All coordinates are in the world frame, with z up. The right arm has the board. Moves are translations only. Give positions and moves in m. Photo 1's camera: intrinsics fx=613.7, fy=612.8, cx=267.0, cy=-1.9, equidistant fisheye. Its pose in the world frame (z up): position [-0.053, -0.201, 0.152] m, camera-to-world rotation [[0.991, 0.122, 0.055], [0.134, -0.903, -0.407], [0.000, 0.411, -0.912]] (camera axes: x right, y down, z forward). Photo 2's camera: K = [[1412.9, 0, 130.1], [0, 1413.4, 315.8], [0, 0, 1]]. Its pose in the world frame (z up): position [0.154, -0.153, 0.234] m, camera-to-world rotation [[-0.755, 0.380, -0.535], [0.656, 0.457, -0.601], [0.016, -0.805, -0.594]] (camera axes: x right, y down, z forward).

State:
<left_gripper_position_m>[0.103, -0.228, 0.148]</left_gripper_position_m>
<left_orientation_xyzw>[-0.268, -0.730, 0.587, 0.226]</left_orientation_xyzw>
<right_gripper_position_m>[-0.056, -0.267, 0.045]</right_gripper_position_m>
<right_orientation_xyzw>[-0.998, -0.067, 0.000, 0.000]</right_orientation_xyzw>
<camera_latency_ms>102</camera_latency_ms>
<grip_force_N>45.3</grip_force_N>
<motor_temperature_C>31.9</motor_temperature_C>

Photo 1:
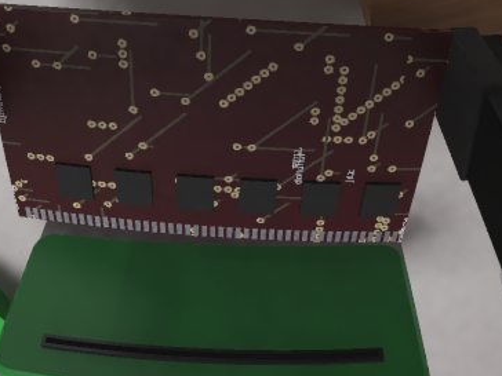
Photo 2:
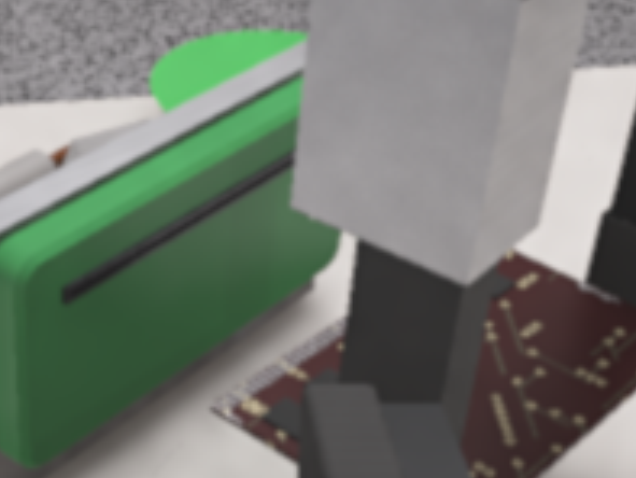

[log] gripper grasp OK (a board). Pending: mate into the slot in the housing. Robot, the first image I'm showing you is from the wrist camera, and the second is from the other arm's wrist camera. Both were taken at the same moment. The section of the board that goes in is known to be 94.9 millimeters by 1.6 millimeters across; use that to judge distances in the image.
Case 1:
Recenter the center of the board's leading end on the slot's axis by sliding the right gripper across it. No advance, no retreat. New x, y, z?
[-0.057, -0.267, 0.053]
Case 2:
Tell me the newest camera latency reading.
102 ms
